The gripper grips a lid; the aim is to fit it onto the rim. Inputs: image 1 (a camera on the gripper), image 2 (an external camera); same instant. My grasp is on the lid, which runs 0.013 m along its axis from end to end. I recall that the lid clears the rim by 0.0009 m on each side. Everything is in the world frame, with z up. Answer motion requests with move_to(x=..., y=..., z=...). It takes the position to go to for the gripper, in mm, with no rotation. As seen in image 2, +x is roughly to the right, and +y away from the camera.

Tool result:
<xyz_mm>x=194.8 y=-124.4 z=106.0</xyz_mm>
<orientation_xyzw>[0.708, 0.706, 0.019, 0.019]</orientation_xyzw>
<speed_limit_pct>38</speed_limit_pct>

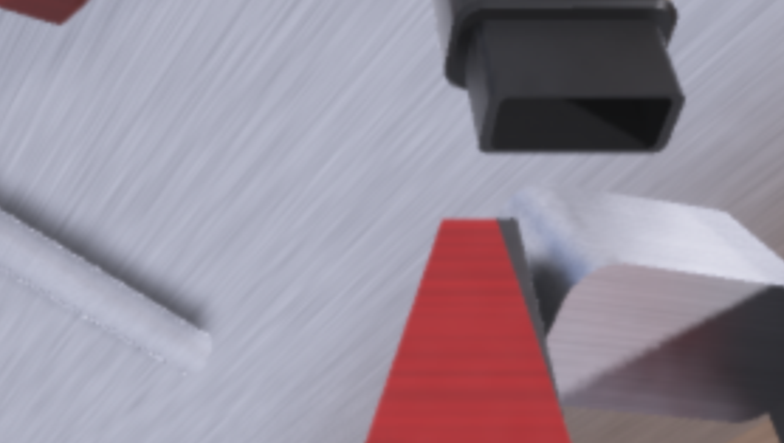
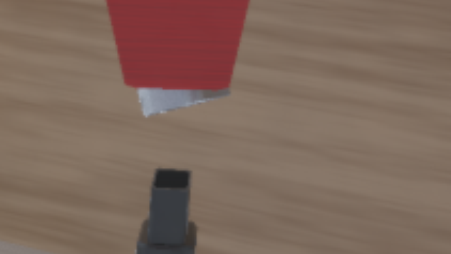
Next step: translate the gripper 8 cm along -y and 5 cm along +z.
move_to(x=194.8, y=-204.4, z=156.0)
